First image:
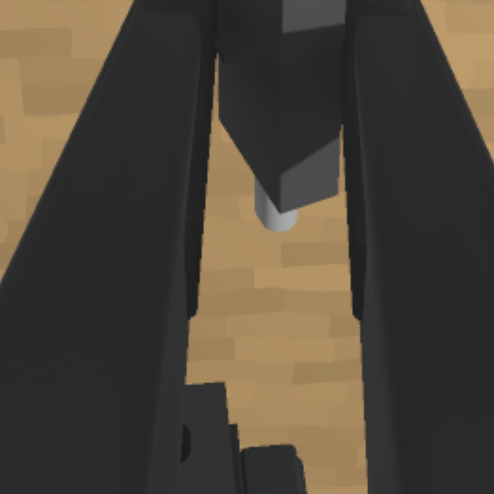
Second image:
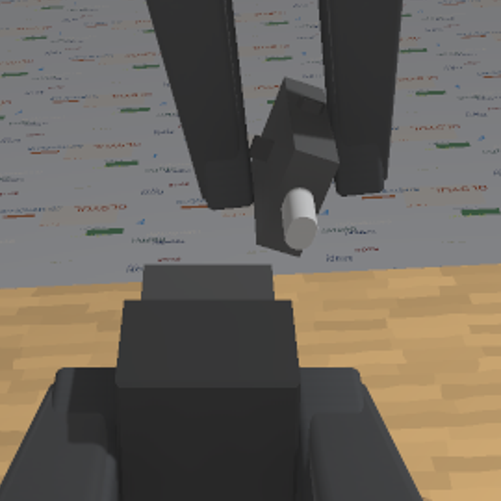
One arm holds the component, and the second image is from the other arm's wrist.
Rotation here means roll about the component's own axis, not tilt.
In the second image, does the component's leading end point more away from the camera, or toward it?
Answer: Toward

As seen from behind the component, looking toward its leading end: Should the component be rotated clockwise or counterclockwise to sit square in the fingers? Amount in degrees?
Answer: Clockwise, 26°
